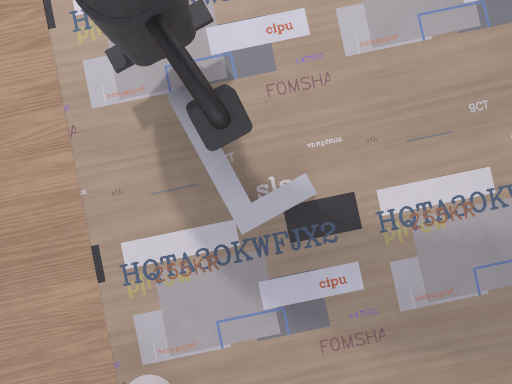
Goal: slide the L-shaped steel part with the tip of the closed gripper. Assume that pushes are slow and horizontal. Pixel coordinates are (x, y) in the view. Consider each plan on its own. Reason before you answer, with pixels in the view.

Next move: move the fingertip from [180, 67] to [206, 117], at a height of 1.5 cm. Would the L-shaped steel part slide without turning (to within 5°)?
Center of mass: [234, 170]
Looking along the push, its line passes 0.1 cm left of the center of mass.
That leaves almost no lever to turn it.
Answer: Yes.

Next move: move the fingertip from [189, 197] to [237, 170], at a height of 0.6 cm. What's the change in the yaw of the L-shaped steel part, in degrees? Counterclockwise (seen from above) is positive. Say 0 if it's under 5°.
Center of mass: [234, 170]
Looking along the push, its line passes 0.1 cm right of the center of mass.
That leaves almost no lever to turn it.
Answer: 0

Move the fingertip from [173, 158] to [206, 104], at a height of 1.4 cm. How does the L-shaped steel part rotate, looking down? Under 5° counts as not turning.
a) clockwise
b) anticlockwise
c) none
Center of mass: [234, 170]
Looking along the push, its line passes 5.7 cm left of the center of mass.
Pushing on the left turns it clockwise.
Answer: a

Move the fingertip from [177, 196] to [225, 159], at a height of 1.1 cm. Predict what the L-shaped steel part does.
Center of mass: [234, 170]
Looking along the push, its line passes 1.4 cm left of the center of mass.
Pushing on the left turns it clockwise.
Answer: It slides, and turns clockwise by about 15° (seen from above).

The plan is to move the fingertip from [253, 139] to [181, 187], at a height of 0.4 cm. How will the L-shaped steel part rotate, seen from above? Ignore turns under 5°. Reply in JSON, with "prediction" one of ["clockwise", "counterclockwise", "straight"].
Center of mass: [234, 170]
Looking along the push, its line passes 1.6 cm right of the center of mass.
Pushing on the right turns it counterclockwise.
Answer: {"prediction": "counterclockwise"}

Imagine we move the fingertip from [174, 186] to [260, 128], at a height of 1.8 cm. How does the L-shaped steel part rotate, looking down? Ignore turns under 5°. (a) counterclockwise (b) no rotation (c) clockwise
Center of mass: [234, 170]
Looking along the push, its line passes 2.0 cm left of the center of mass.
Pushing on the left turns it clockwise.
Answer: c
